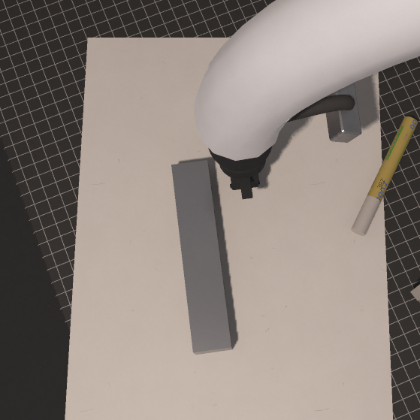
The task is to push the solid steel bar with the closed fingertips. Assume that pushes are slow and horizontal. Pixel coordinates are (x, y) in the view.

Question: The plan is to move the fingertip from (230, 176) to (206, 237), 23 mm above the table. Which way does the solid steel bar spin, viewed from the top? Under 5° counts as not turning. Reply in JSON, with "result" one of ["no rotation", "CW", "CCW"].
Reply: {"result": "CCW"}
